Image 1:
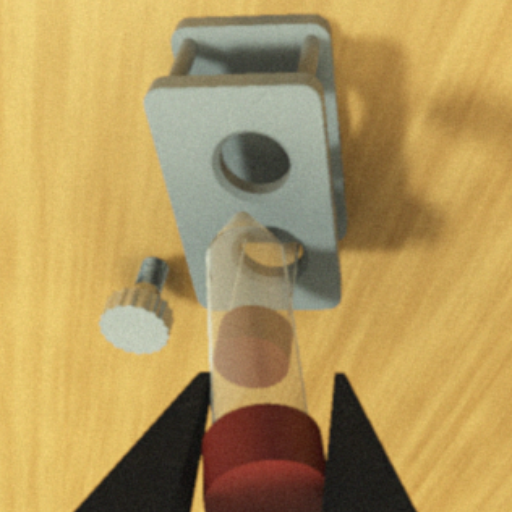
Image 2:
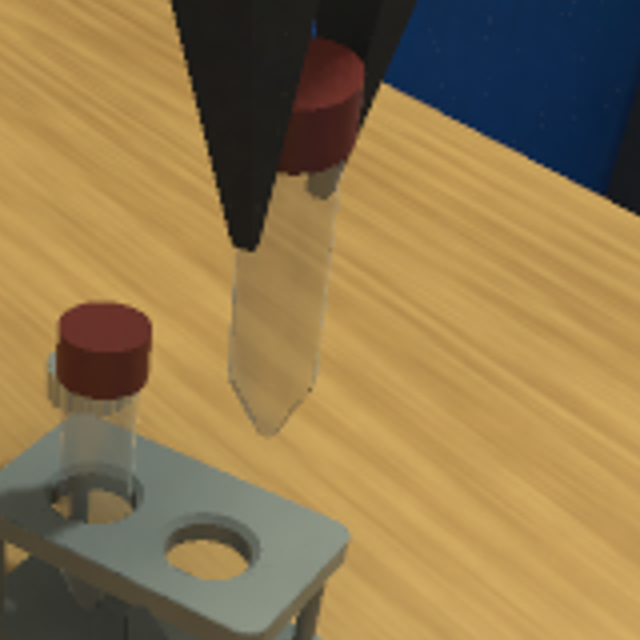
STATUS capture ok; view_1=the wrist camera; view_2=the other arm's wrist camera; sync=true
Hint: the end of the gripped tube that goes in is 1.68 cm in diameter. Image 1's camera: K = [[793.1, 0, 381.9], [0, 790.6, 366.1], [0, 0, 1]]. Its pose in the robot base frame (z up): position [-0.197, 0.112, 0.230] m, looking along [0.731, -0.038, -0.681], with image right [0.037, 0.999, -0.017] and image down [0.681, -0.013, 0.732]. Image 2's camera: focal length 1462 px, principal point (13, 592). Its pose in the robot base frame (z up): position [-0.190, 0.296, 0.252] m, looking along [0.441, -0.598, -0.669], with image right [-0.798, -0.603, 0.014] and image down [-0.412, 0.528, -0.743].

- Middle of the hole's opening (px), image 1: (254, 168)
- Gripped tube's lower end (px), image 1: (242, 219)
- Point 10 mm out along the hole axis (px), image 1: (249, 189)
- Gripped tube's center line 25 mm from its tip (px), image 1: (248, 286)
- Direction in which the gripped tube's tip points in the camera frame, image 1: [-0.18, -0.69, 0.70]
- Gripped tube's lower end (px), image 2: (267, 429)
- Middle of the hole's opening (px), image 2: (208, 545)
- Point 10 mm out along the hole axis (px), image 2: (213, 510)
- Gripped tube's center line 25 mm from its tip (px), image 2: (275, 335)
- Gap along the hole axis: 39 mm
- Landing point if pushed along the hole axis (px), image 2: (244, 575)
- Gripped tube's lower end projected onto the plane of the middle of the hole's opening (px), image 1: (262, 130)
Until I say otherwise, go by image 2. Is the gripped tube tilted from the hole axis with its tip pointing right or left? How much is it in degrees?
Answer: 2.9° right
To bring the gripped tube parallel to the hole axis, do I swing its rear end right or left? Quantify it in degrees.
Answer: 2.9° right
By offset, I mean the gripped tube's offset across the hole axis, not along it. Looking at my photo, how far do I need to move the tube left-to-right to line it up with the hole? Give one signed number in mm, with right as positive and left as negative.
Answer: -9 mm
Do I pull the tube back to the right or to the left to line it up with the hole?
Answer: left
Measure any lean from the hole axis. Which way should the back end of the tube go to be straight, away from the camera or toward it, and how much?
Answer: Away from the camera, 10.9 degrees.
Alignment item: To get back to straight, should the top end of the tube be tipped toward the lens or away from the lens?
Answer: The top end should be tipped 10.9° away from the lens.
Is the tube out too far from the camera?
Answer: No
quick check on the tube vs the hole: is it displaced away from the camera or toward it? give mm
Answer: toward the camera, 9 mm
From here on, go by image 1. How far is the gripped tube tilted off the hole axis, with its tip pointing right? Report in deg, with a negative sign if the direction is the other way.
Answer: -9.8
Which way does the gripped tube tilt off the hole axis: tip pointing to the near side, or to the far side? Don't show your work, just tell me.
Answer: Far side
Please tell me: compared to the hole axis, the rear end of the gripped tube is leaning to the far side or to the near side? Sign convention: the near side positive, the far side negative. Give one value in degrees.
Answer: 5.7
